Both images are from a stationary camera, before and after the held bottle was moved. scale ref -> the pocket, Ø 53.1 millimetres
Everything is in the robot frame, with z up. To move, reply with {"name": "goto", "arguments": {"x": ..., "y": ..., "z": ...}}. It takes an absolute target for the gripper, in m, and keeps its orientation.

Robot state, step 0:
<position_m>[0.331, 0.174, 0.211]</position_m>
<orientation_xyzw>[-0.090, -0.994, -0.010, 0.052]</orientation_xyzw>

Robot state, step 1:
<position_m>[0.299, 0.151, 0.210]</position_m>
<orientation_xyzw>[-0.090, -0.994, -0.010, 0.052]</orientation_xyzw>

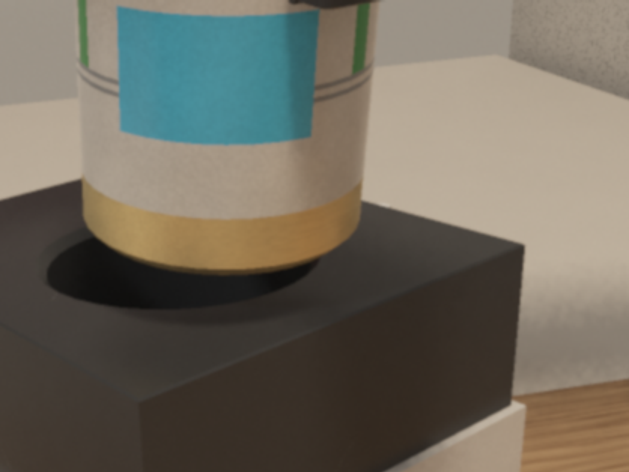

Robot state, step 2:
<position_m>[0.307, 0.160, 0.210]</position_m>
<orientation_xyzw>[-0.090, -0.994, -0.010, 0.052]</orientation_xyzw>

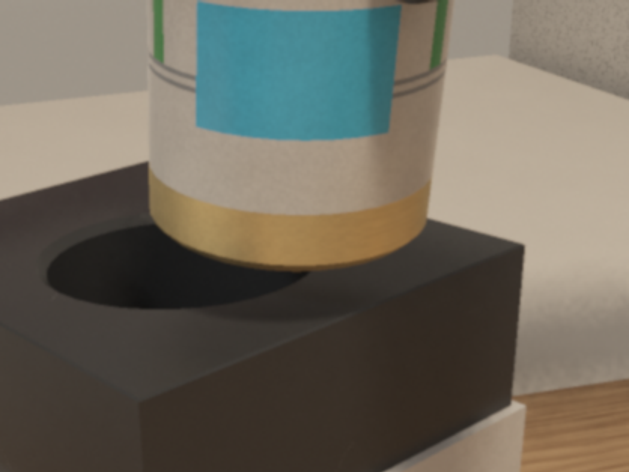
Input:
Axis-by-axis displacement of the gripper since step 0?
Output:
[-0.024, -0.014, -0.001]

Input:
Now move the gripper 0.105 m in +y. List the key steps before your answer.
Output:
Now at [0.307, 0.160, 0.210]
Move by [0.000, 0.105, 0.000]
x: 0.307 + 0.000 = 0.307
y: 0.160 + 0.105 = 0.265
z: 0.210 + 0.000 = 0.210
Answer: {"name": "goto", "arguments": {"x": 0.307, "y": 0.265, "z": 0.210}}
